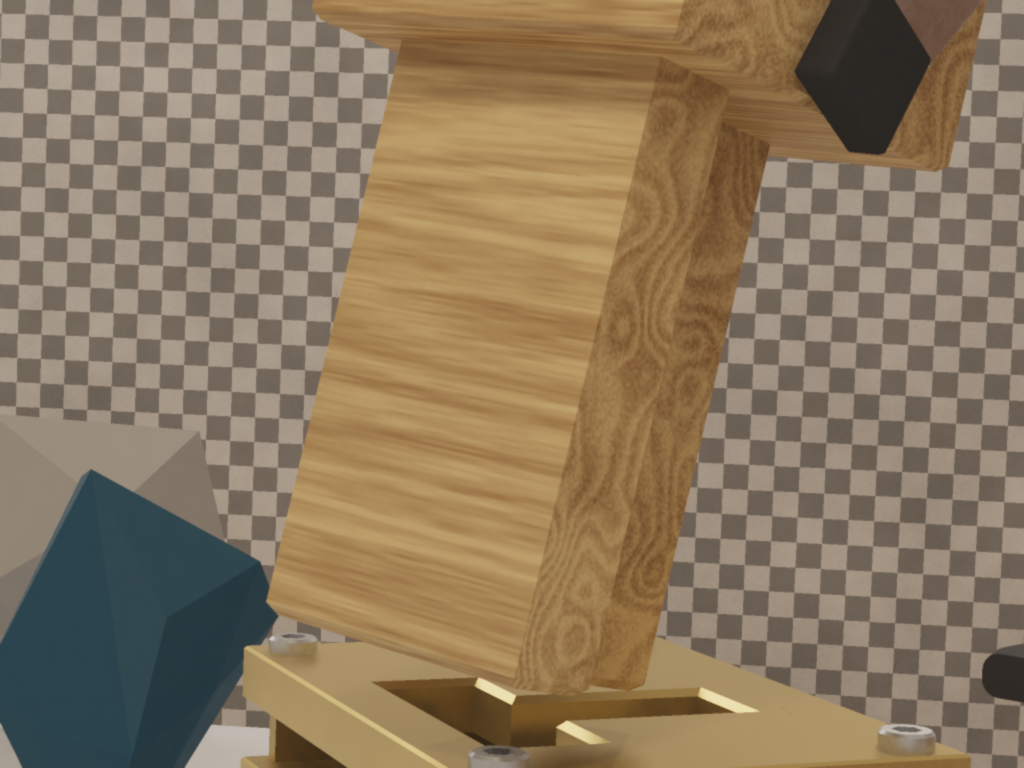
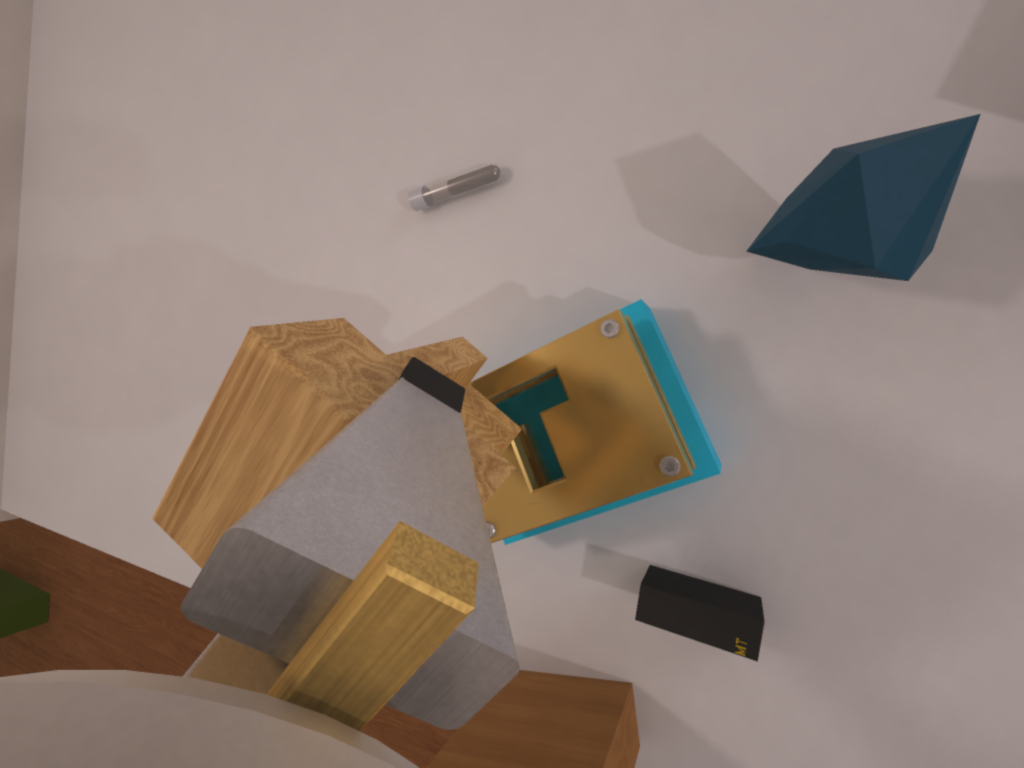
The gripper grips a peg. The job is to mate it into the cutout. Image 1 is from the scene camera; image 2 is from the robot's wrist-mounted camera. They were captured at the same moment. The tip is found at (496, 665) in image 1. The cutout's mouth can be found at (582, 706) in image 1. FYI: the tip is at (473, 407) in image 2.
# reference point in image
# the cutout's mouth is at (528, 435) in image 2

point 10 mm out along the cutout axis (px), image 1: (585, 627)
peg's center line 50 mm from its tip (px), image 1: (593, 255)
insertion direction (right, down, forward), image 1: [-0.04, 1.00, 0.06]
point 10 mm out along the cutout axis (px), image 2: (518, 438)
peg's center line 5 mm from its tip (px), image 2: (469, 410)
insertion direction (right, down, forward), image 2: [0.41, 0.01, 0.91]
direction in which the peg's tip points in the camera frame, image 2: [0.30, -0.18, 0.93]
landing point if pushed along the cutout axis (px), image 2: (483, 407)
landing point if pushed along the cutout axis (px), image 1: (493, 735)
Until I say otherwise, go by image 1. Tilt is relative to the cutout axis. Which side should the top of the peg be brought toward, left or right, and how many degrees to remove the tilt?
Left, 11°
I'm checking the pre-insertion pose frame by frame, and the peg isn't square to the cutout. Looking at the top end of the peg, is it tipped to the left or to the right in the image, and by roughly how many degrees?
To the right, about 11°
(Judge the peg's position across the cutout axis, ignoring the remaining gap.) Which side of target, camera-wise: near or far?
Near.
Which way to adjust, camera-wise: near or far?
Far.
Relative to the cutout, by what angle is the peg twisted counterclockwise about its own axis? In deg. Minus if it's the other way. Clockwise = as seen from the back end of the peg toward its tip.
25
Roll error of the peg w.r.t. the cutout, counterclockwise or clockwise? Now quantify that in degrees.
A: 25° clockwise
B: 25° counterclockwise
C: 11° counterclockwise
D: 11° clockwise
B
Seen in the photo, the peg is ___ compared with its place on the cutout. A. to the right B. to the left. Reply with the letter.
B
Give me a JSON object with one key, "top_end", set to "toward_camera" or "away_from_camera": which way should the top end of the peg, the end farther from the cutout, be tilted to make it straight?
{"top_end": "toward_camera"}
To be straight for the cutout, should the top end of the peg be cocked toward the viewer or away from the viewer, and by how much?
Toward the viewer, 6°
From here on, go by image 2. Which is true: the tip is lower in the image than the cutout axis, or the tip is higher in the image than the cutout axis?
higher
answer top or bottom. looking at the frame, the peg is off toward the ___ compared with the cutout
top
